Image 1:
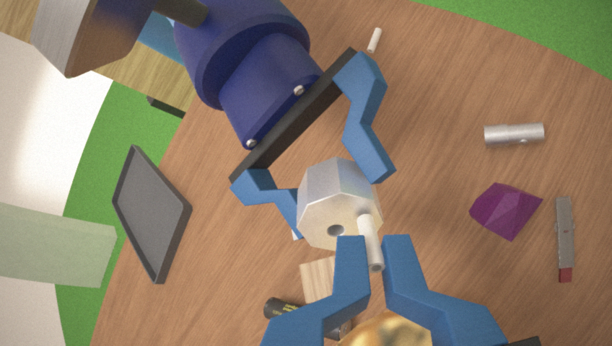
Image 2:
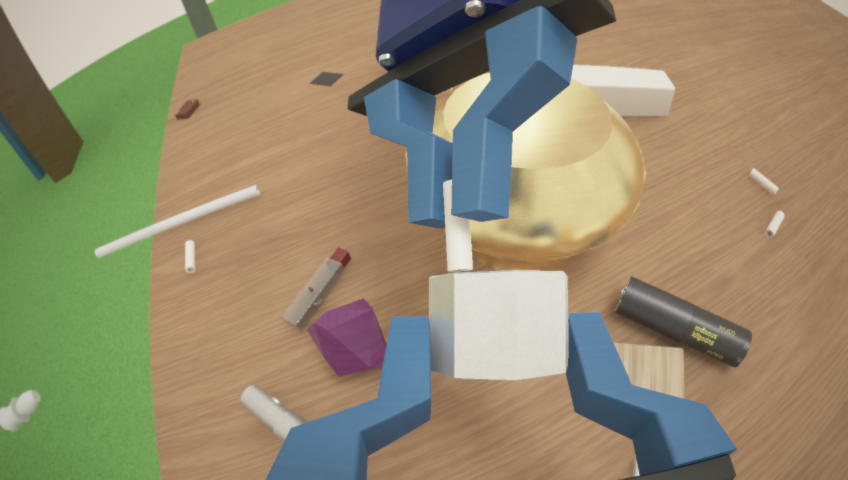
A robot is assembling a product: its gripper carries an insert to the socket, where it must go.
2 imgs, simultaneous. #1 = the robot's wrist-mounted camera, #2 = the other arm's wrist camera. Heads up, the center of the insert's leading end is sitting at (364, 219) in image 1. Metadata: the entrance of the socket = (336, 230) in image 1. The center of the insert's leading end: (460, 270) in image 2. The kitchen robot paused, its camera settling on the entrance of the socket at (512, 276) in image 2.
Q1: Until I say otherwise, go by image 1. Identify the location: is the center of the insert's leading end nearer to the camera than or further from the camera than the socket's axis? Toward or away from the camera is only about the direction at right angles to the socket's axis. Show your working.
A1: Image 1: tip at (364, 219), socket at (336, 230)
Image 2: tip at (460, 270), socket at (512, 276)
Let g be the gap along the axis, d the offset away from image 1's camera, and s the offset to the right in image 1
s ≈ 11.2 mm
In image 1 it looks -2.9 mm out along the axis: 0.75 g + 0.66 d - 0.04 s = -2.9
In image 2 it looks 1.7 mm out along the axis: 1.0 g - 0.06 d - 0.03 s = 1.7
Solving: g = 1.7 mm, d = -5.6 mm
Answer: Nearer
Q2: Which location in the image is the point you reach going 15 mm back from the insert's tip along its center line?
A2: (372, 251)
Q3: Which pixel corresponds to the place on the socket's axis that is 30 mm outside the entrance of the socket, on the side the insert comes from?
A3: (341, 299)
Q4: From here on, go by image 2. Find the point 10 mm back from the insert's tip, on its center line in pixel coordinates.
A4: (457, 229)
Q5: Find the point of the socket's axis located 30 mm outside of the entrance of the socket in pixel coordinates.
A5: (507, 155)
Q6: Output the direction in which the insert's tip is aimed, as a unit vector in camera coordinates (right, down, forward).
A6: [0.04, 0.98, -0.18]
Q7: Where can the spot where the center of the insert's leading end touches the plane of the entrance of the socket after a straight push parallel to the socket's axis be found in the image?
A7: (460, 277)
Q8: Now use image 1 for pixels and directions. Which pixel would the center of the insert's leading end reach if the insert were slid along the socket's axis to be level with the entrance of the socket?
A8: (364, 216)
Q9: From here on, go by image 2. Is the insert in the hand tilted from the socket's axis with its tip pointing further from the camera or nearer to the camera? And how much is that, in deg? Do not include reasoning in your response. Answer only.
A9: 0°
